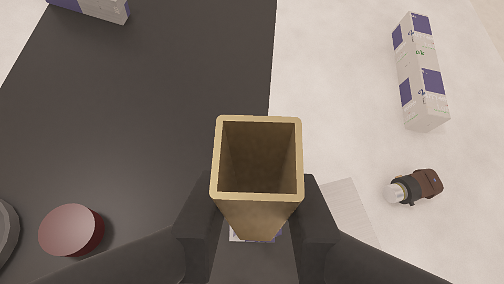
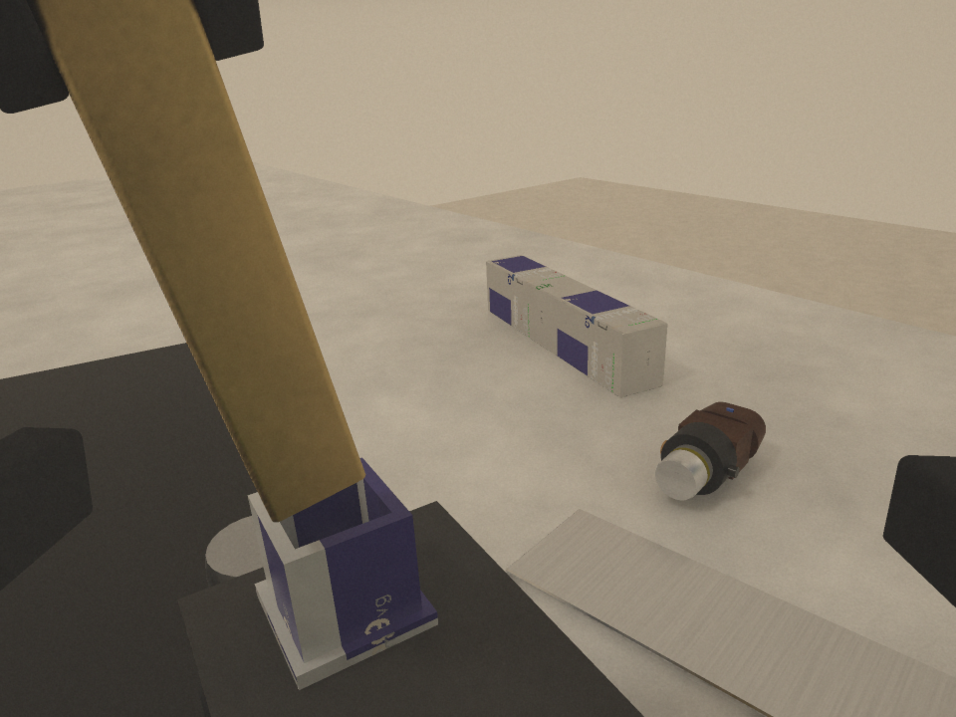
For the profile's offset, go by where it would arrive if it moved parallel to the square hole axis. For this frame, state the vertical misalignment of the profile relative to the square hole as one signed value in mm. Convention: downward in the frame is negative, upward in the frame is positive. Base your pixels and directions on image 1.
-7.7 mm
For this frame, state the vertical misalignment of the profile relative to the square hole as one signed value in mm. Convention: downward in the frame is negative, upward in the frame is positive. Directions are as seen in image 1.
-7.7 mm
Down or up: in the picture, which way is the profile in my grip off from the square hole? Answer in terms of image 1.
down
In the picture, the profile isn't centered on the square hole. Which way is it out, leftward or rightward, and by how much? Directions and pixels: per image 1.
Leftward, 4.6 mm
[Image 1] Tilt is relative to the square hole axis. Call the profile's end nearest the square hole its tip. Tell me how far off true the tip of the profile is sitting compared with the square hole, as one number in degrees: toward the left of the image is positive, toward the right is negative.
-11°
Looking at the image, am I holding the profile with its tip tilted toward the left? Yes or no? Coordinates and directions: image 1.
No
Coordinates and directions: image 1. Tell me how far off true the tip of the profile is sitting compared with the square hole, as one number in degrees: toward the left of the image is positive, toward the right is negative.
-11°
